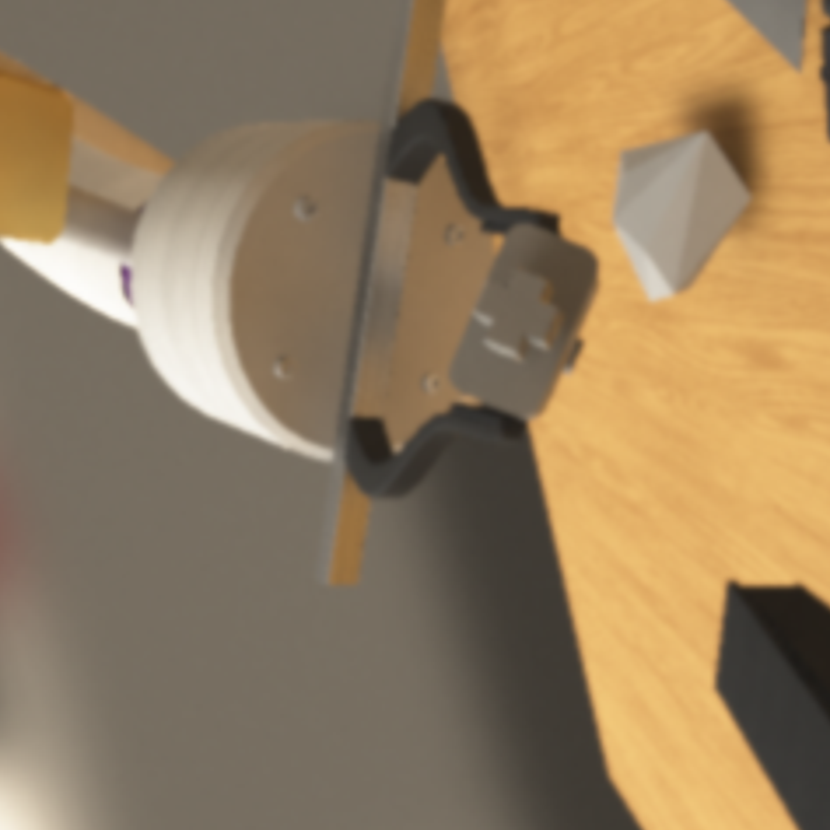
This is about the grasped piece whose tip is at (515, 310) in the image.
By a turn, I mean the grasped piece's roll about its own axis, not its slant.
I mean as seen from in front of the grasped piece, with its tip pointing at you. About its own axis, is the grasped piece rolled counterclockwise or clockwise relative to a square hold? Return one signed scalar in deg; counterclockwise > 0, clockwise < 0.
-13
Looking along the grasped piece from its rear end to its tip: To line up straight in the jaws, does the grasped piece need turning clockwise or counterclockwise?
clockwise
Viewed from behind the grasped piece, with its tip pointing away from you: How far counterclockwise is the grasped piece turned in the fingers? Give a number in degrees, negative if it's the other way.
13
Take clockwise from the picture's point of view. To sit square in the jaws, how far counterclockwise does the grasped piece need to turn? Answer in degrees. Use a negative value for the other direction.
13
